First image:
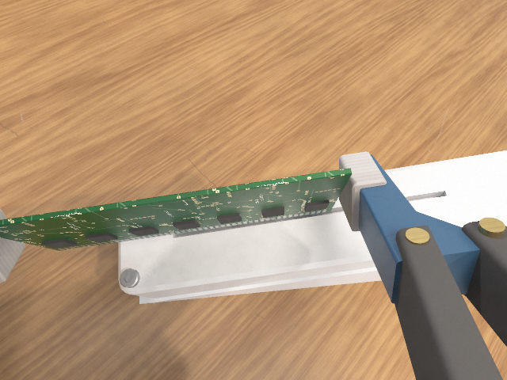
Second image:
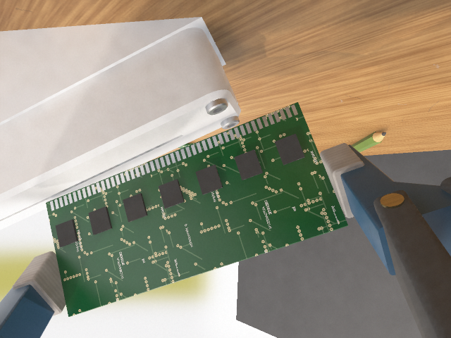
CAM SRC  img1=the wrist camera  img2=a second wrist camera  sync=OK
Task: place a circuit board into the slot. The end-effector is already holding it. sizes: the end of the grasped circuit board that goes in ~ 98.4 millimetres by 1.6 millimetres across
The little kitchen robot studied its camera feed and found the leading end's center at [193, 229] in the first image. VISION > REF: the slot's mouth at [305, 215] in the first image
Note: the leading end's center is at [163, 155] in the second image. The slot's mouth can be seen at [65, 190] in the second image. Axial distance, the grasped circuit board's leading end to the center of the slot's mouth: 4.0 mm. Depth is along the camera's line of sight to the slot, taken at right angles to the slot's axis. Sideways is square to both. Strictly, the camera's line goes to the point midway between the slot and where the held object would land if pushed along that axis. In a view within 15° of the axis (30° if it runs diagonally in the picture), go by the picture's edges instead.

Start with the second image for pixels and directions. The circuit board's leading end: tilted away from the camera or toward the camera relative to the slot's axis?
Away
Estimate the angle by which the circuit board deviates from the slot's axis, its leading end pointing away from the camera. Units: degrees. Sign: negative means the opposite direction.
1.9
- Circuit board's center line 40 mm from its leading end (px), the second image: [196, 268]
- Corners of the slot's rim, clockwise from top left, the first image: [178, 232], [438, 191], [440, 196], [178, 237]
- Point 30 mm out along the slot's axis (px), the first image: [305, 186]
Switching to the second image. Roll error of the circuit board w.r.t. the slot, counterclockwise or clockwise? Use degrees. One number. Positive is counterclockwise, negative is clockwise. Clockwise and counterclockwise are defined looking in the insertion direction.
0.2
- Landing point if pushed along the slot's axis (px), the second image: [160, 145]
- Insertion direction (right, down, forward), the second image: [-0.37, -0.91, 0.17]
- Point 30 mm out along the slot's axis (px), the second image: [89, 267]
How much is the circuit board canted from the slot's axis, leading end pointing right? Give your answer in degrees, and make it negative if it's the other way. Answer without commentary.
4.5
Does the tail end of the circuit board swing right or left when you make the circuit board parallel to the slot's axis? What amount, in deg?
Right, 4.5°
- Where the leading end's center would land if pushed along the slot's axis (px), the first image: [196, 231]
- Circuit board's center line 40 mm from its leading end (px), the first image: [160, 201]
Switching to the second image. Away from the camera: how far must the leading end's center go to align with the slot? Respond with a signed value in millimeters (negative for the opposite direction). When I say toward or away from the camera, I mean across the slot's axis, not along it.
18.2
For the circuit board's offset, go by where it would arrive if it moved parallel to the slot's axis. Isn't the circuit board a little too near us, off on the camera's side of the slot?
Yes
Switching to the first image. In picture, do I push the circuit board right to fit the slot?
Yes
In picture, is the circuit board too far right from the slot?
No
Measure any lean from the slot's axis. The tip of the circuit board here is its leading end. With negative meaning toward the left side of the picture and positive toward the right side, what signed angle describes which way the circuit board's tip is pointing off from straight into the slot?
-1.6°
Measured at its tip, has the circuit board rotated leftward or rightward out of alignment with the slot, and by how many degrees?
Leftward, 1.6°
